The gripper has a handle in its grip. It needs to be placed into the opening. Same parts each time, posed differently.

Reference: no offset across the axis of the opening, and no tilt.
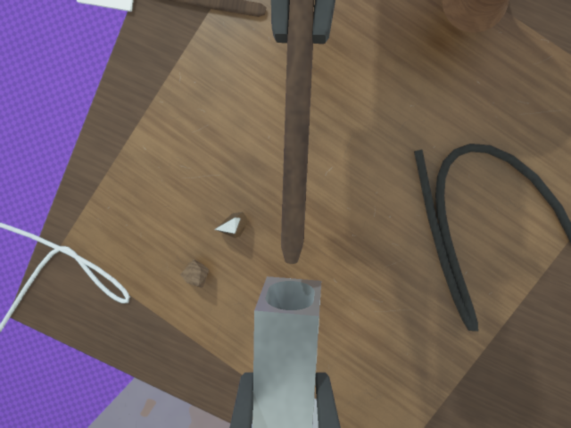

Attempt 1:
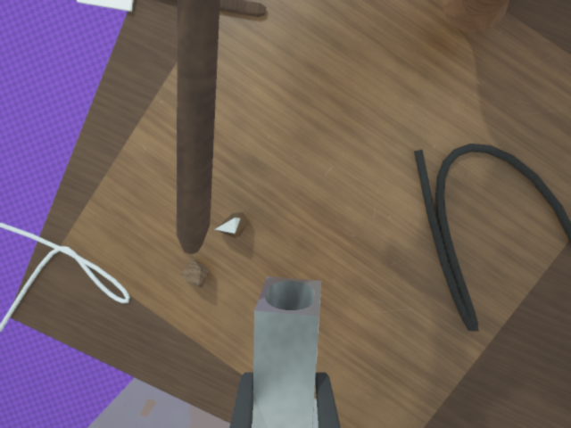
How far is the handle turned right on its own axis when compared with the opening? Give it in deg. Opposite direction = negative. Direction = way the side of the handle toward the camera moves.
-2
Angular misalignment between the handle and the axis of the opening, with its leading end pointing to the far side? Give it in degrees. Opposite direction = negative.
12

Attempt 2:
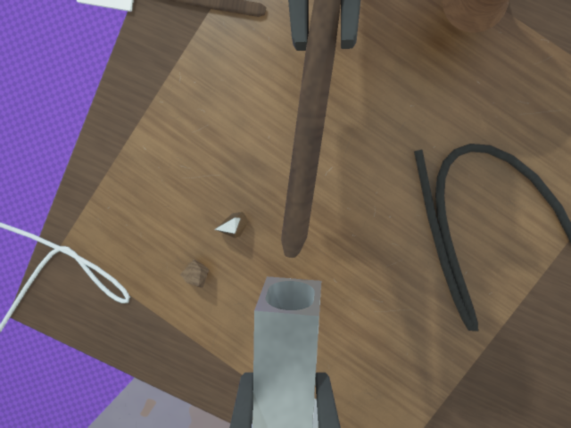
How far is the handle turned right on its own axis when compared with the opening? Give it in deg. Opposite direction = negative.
-15
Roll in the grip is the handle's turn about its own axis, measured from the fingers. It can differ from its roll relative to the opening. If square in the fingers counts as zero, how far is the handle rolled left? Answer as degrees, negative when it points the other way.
15
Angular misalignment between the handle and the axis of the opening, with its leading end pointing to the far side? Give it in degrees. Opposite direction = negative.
2

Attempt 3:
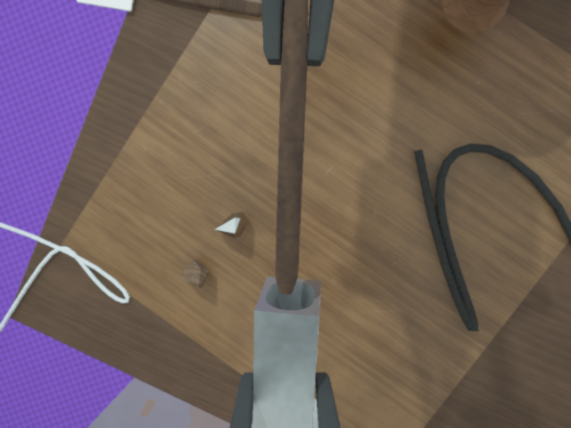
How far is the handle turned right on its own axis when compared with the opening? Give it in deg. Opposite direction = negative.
3
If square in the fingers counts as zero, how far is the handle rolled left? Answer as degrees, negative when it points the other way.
-3
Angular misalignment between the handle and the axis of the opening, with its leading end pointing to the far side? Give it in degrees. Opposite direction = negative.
0

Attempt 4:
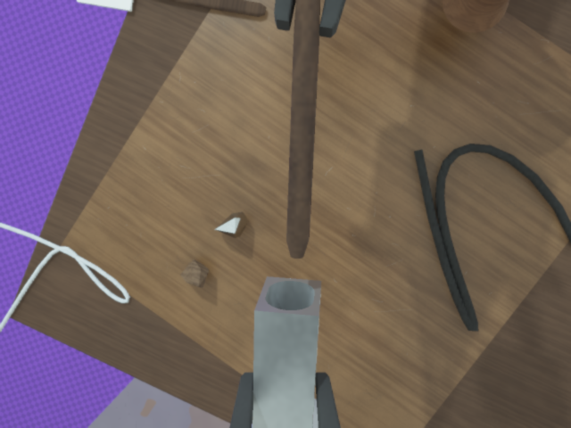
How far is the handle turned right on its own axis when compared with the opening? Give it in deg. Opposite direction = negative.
0
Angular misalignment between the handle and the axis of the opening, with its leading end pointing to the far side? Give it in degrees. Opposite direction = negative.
0

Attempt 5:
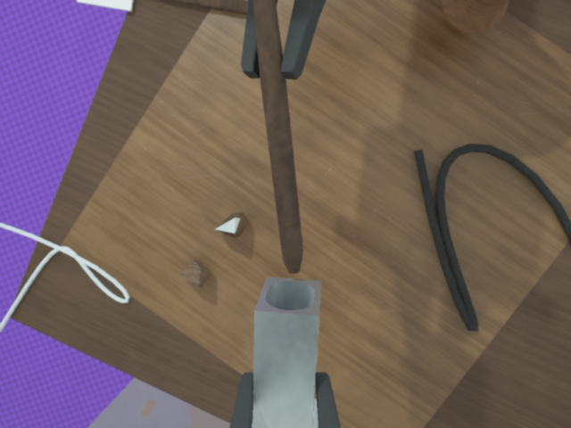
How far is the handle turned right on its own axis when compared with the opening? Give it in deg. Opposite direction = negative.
1
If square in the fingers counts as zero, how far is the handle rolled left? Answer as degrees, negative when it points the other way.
-20
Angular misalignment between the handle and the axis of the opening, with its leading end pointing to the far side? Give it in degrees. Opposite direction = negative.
9

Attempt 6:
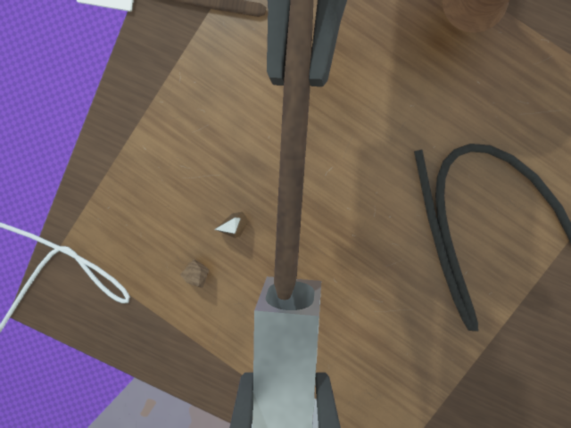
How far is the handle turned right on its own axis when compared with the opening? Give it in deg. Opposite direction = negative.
0
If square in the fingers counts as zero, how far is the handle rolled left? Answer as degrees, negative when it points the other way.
-6
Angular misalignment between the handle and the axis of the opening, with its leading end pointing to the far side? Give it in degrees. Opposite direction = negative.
4

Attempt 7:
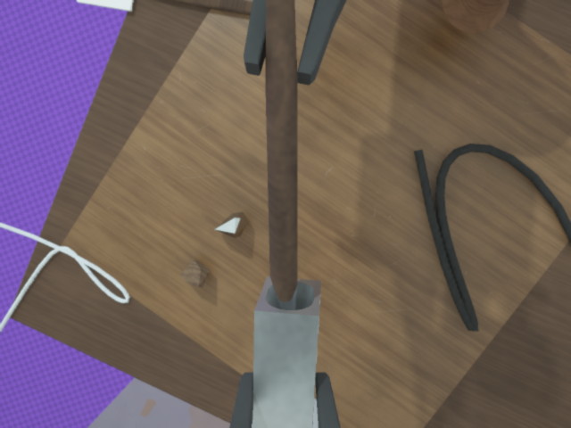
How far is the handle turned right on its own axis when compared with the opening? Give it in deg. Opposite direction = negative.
24
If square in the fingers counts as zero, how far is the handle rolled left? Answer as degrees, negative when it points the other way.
-25
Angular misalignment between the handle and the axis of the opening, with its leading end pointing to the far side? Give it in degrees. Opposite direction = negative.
4
